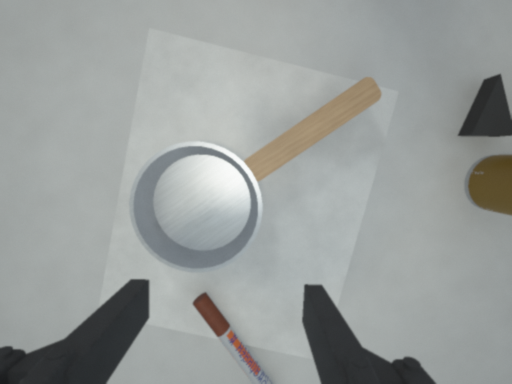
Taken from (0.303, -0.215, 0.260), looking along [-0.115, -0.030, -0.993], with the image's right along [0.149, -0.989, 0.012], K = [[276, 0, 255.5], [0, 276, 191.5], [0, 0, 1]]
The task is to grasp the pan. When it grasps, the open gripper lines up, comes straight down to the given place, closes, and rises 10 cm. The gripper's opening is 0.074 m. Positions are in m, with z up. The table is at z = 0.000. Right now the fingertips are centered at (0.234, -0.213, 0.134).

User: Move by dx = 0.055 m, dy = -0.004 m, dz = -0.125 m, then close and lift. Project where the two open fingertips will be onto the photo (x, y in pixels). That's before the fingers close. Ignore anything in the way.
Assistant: (210, 173) and (292, 176)

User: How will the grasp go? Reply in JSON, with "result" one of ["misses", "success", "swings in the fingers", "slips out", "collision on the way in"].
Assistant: {"result": "swings in the fingers"}

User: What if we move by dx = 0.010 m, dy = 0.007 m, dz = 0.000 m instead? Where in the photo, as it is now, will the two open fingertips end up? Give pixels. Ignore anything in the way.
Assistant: (137, 278) and (292, 283)

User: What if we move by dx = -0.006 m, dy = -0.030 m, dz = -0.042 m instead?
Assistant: (219, 281) and (335, 284)

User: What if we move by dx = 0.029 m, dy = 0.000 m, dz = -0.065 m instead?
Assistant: (188, 214) and (293, 217)

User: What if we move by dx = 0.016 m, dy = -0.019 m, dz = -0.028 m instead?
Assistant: (203, 252) and (330, 256)
